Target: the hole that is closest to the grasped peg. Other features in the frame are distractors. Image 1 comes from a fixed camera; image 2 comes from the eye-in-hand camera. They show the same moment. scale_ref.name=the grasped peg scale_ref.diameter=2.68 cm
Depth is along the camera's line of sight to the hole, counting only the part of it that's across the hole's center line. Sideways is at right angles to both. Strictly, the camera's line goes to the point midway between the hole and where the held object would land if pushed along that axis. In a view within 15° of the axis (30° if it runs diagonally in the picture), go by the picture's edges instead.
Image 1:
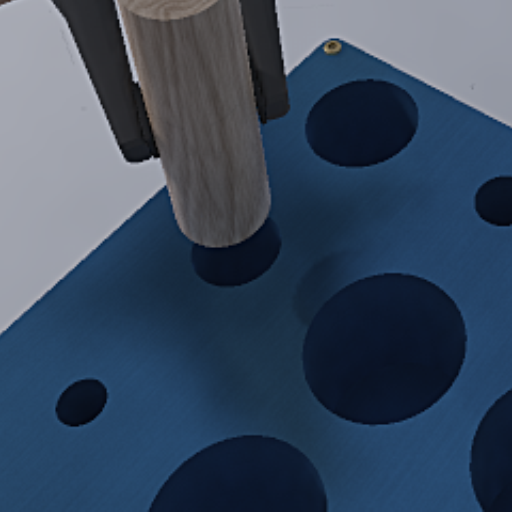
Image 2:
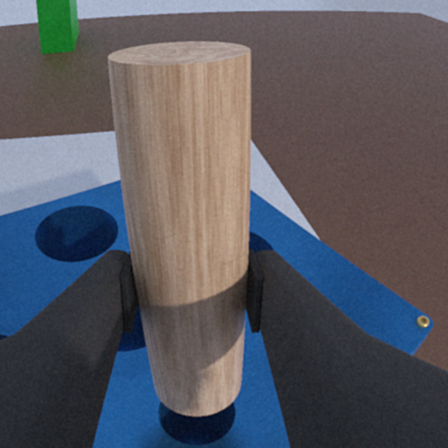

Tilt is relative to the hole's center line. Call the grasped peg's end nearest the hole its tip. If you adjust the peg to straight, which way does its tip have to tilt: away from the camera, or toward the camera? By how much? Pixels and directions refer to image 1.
Toward the camera, 8 degrees

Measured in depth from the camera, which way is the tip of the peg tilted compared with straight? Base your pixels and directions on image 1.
Away from the camera

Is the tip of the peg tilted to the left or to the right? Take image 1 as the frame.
The tip is tilted to the left.

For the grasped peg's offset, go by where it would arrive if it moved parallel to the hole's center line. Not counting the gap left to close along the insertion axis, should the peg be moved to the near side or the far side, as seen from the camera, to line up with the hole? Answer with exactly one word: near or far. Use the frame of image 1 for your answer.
far
